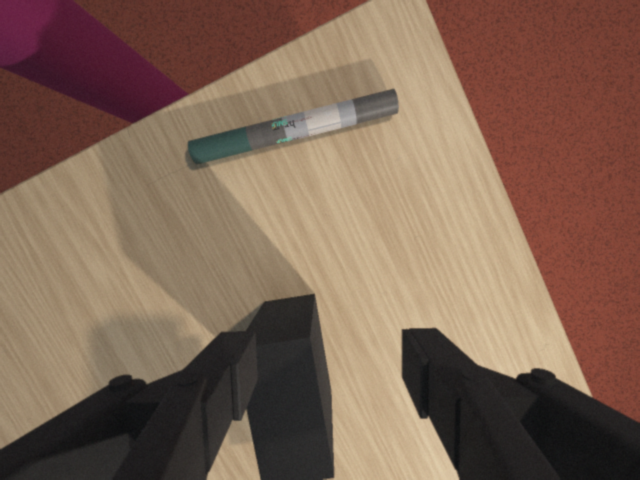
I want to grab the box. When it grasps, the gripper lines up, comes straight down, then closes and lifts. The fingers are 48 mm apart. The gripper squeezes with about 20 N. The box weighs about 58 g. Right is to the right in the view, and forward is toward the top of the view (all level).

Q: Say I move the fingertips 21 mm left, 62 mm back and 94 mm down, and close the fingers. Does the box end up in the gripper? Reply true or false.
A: true
